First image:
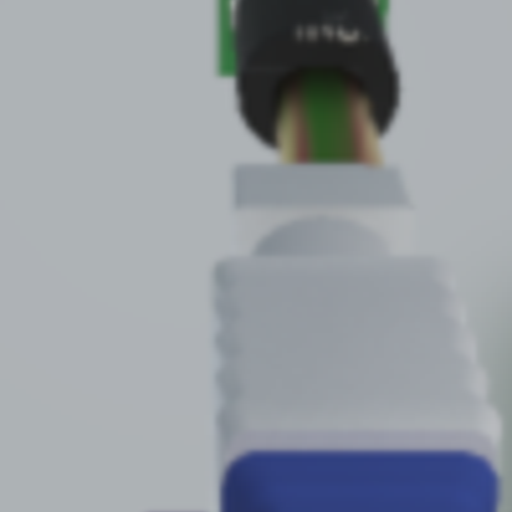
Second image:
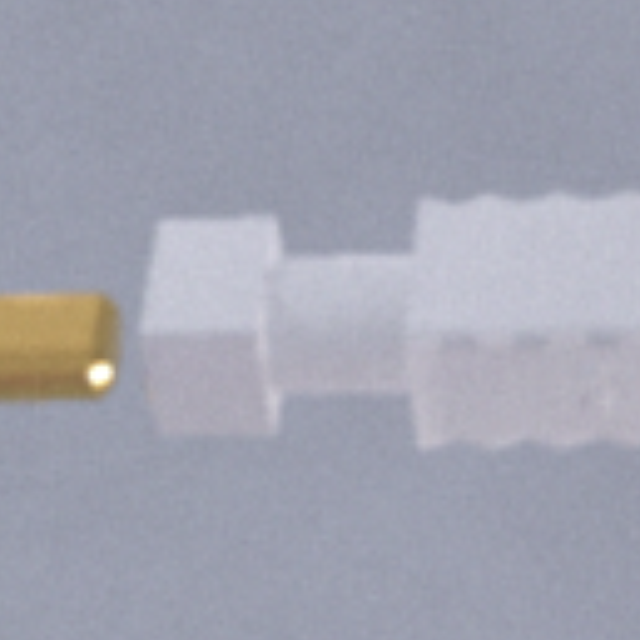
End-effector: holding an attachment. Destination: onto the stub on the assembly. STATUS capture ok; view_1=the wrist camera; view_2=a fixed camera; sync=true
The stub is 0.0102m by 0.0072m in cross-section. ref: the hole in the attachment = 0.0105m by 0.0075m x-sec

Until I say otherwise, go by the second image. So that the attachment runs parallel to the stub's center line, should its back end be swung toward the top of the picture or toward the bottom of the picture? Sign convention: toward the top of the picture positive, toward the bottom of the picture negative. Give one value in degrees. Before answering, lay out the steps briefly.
Leading end at [157, 327]
30 mm back along its center line: [497, 320]
If it were straight, that would be at [497, 320]
The difference has a component of 0.5 px toward the bottom of the picture
At about 11.67 px/mm, that's 0.5 / 11.67 = 0.0 mm
Its back end leans asin(0.0 / 30) = 0° that way
Answer: 0

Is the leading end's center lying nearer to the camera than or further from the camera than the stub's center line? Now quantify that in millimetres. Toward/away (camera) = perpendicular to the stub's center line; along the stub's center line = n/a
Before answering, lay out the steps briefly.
The second image: leading end at [157, 327], stub at [115, 345]
The first image: leading end at [314, 227], stub at [341, 217]
Let g be the gap along the axis, d the offset away from the second image's camera, and s the offset downward in the second image
s ≈ -1.5 mm
In the second image it looks 3.7 mm out along the axis: 0.98 g + 0.19 d = 3.7
In the first image it looks 0.4 mm out along the axis: 0.38 g - 0.74 d - 0.55 s = 0.4
Solving: g = 3.3 mm, d = 2.3 mm
Answer: further, 2.3 mm

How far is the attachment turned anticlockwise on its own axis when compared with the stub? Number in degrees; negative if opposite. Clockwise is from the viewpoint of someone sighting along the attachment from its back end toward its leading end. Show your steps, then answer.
Across its leading end, its midline runs from [147, 274] to [166, 379]
Matched to the stub, that would run from [147, 274] to [166, 379]
So it's rolled about 0°
Answer: 0

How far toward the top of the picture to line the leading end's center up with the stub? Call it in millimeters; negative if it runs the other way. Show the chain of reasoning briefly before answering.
Leading end at [157, 327], stub at [115, 345]
Gap along the axis ≈ 3.4 mm
Pushed straight on, it lands at [119, 328]
Its miss has a component of 17.2 px toward the top of the picture
Scale that way ≈ 11.56 px/mm
Offset = 17.2 / 11.56 = 1.5 mm
Answer: -1.5
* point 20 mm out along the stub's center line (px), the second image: [341, 341]
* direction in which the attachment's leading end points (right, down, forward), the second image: [-0.99, 0.03, 0.14]
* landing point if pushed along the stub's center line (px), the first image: [312, 213]

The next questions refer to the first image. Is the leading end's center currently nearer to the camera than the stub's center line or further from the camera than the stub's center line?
nearer
